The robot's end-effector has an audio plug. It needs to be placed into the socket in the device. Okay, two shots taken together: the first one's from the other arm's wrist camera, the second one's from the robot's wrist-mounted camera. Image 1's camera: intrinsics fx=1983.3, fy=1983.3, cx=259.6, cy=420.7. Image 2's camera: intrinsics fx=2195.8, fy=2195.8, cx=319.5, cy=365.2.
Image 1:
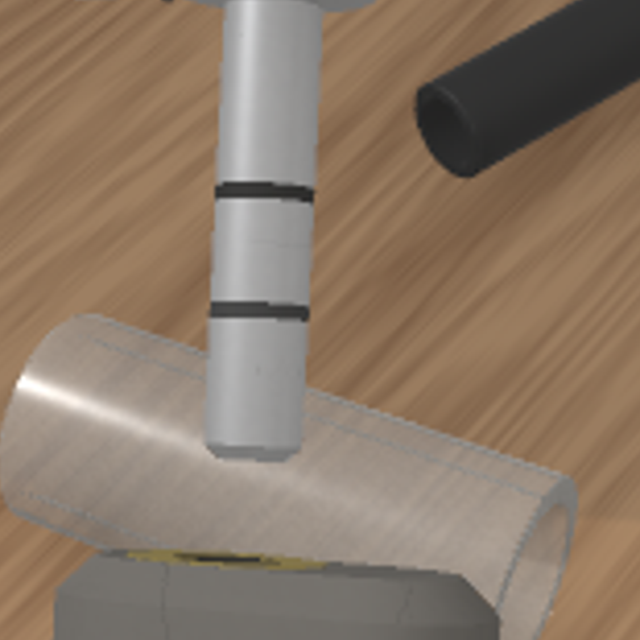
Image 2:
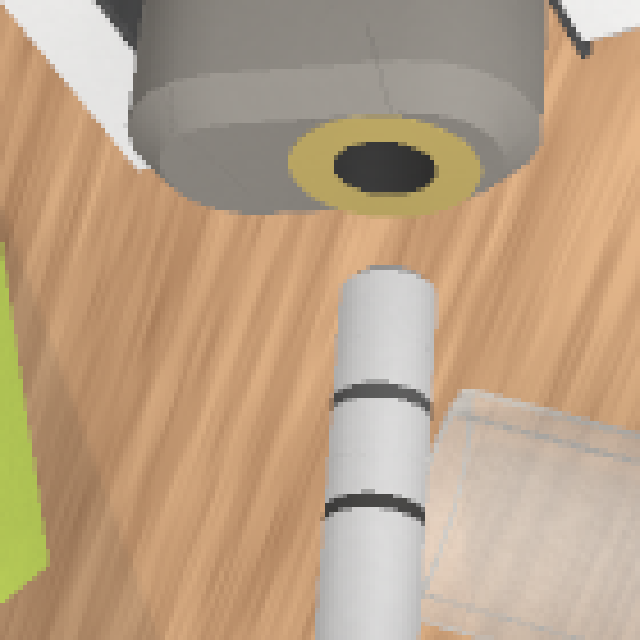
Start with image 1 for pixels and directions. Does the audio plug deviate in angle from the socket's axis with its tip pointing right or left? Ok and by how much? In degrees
Right, 0.4 degrees

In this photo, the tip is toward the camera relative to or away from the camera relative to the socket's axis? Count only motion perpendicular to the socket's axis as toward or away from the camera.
Away

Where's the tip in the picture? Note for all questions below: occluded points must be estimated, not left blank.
(252, 460)

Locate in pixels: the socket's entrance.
(226, 559)

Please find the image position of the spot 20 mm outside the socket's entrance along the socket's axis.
(244, 238)

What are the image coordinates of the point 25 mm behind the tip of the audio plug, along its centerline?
(271, 70)

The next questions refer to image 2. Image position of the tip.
(389, 280)

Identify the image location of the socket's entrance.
(384, 168)

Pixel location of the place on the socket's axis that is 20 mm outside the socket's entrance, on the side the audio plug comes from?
(364, 447)

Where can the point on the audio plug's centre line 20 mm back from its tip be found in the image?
(371, 565)

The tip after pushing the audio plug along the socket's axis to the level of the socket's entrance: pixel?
(395, 199)

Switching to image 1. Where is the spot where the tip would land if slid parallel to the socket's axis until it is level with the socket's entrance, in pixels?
(246, 556)
